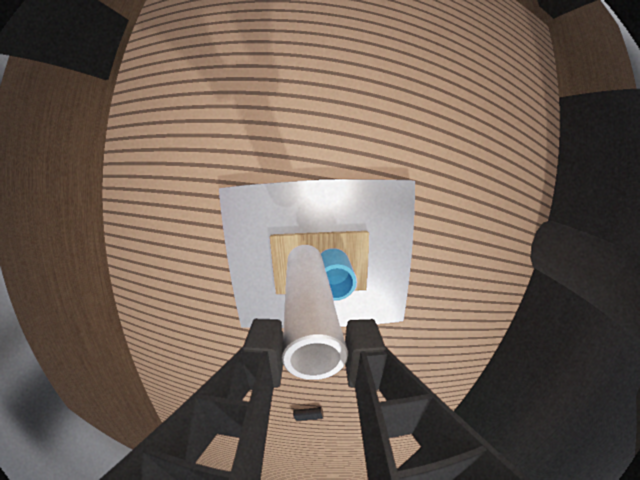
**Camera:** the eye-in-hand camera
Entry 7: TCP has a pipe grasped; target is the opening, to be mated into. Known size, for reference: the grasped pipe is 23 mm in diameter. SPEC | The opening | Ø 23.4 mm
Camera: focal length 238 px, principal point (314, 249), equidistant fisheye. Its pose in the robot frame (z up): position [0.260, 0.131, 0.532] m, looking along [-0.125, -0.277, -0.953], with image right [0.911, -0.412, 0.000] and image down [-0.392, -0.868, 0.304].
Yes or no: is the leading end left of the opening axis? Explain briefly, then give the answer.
Leading end at (304, 261), opening at (336, 283)
Gap along the axis ≈ 2.1 mm
Pushed straight in, it lands at (304, 260)
Its miss has a component of 30.1 px left
Scale that way ≈ 1.47 px/mm
Offset = 30.1 / 1.47 = 20.5 mm
Answer: Yes
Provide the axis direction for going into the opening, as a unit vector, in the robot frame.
[0.00, 0.00, -1.00]
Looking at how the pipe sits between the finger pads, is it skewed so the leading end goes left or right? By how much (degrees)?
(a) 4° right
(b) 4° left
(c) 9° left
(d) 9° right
b
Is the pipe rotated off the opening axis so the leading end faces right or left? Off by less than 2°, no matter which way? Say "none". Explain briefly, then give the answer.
Leading end at (304, 261)
50 mm back along its center line: (309, 303)
If it were straight, that would be at (300, 298)
The difference has a component of 7.8 px right
At about 2.12 px/mm, that's 7.8 / 2.12 = 3.7 mm
Its rear end leans asin(3.7 / 50) = 4° that way, so its leading end points left
Answer: Left
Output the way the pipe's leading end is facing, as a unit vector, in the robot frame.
[-0.05, 0.08, -1.00]
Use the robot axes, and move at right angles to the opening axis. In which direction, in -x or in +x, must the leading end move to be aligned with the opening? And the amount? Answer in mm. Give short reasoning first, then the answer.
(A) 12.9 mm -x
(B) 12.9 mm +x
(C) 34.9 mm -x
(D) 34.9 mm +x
Move right ≈ 20.6 mm, along [0.94, -0.34, 0.00]
Move away from the camera ≈ 19.1 mm, along [-0.34, -0.94, 0.00]
x: 20.6 × 0.94 + 19.1 × -0.34 = 12.9 mm
Answer: B
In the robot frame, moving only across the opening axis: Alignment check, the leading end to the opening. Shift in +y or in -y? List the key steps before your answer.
Move right ≈ 20.6 mm, along [0.94, -0.34, 0.00]
Move away from the camera ≈ 19.1 mm, along [-0.34, -0.94, 0.00]
y: 20.6 × -0.34 + 19.1 × -0.94 = -25.0 mm
Answer: -y
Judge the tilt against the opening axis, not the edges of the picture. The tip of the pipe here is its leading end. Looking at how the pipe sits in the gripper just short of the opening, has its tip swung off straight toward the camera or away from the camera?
Its tip has swung 3° toward the camera.
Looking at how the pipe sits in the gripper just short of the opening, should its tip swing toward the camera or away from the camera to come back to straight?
Its tip should swing 3° away from the camera.
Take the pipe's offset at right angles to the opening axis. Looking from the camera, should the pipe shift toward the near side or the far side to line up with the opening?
Far side
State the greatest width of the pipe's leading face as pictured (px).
35 px
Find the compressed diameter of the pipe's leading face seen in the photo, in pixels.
32 px
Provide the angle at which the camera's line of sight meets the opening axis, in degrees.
27°
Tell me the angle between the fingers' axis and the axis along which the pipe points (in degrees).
5°
